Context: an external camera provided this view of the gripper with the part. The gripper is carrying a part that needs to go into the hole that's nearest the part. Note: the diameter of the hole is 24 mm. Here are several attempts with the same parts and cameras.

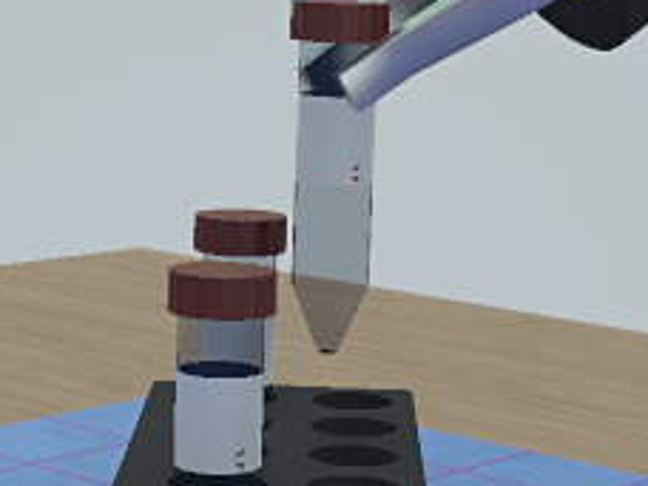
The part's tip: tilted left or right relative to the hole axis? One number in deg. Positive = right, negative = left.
0
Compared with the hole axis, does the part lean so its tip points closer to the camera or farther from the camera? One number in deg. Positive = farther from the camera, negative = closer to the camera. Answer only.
0
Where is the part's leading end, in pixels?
(327, 352)
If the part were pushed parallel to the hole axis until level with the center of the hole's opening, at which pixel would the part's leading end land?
(324, 419)
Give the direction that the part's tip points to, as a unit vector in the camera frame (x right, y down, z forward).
[-0.03, 0.98, 0.22]
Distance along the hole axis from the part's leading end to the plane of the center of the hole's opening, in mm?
19.1 mm

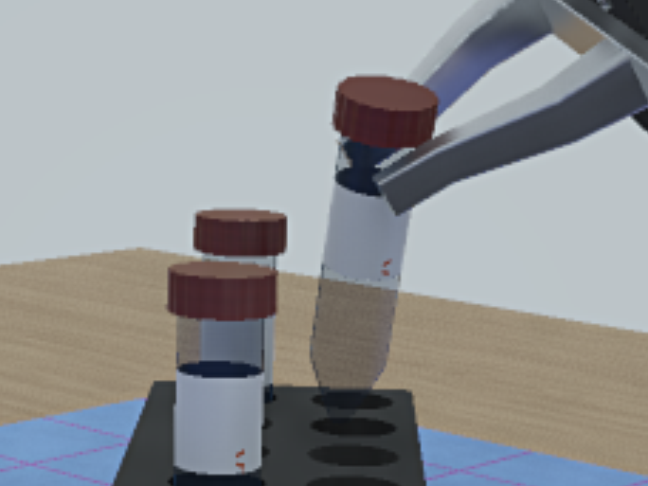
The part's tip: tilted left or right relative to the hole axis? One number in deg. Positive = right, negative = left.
-6
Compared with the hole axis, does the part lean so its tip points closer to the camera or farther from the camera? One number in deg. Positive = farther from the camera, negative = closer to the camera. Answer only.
+15
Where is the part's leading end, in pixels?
(338, 419)
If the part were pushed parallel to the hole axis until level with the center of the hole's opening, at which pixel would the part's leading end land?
(338, 424)
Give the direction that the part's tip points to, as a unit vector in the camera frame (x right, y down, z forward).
[-0.12, 0.88, 0.46]
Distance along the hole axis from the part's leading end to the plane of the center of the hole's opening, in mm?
1.3 mm

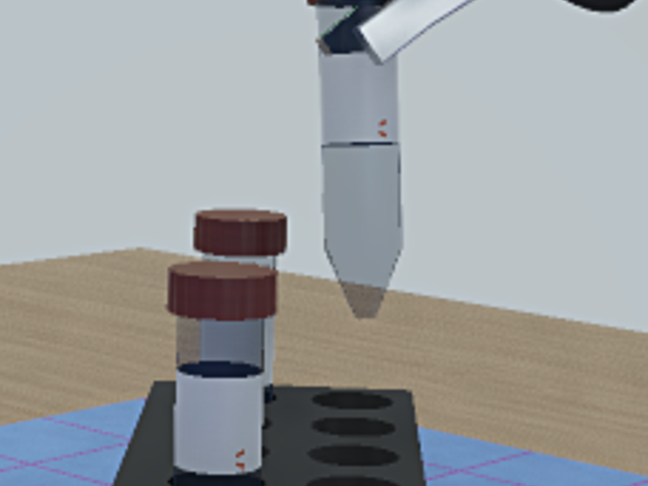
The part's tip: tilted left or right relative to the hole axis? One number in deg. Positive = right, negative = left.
+4
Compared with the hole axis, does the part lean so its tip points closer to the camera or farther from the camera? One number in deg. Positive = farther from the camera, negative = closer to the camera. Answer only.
-8
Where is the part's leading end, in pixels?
(365, 318)
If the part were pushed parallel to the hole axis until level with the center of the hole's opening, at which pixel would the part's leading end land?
(360, 426)
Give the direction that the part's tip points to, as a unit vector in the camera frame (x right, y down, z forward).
[0.03, 1.00, 0.07]
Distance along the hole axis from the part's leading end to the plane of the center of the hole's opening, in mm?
30.1 mm

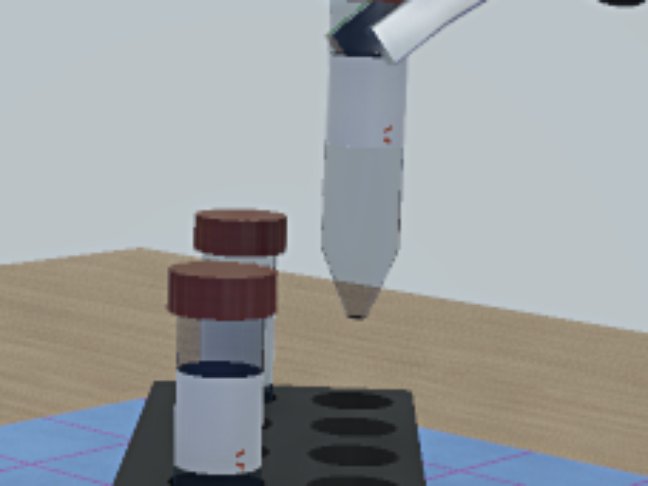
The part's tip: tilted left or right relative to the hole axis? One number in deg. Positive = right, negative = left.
0
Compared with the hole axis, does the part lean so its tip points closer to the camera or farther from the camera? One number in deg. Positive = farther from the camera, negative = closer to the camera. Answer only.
0
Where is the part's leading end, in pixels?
(356, 317)
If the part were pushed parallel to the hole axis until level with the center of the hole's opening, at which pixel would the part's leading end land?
(352, 426)
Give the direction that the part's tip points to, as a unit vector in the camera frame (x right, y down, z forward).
[-0.03, 0.98, 0.22]
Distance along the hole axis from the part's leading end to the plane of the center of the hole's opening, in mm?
30.4 mm
